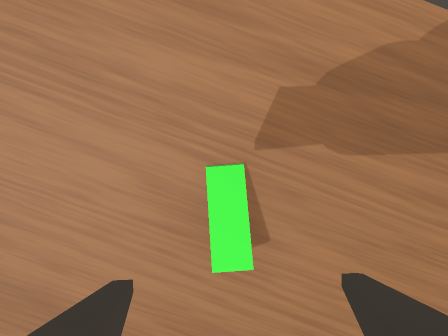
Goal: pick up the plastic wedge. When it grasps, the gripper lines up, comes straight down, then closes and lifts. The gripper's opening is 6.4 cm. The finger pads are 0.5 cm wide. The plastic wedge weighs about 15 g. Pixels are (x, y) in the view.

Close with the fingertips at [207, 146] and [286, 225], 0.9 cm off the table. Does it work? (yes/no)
no
